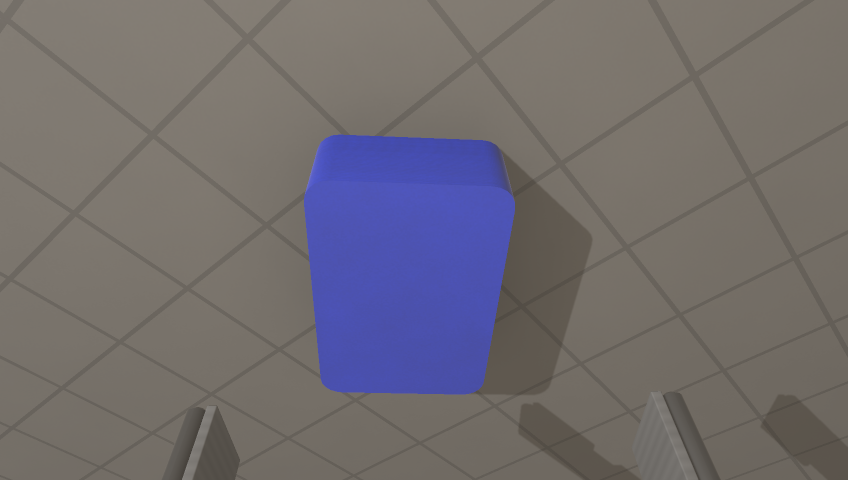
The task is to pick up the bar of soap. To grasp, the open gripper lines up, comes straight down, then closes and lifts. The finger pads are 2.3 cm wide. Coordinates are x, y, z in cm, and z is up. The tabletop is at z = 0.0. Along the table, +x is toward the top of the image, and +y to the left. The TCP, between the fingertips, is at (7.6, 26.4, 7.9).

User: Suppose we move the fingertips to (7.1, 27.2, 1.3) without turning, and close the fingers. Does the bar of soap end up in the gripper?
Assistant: Yes

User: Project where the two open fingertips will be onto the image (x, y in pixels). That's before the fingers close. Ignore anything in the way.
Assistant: (259, 270) and (551, 260)

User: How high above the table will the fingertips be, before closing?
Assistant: 1.3 cm
